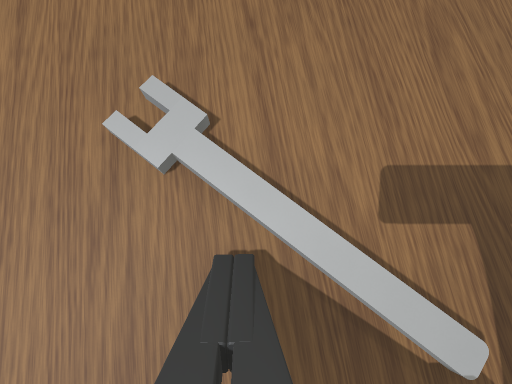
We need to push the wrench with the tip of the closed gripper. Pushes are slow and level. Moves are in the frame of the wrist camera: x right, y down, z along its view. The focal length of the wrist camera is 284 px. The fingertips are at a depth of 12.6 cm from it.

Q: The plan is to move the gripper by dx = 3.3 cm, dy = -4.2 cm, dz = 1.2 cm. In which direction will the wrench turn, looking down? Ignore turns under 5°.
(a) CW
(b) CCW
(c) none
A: b

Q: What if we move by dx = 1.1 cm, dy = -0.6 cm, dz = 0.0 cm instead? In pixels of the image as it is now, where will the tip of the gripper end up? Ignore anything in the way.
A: [259, 253]
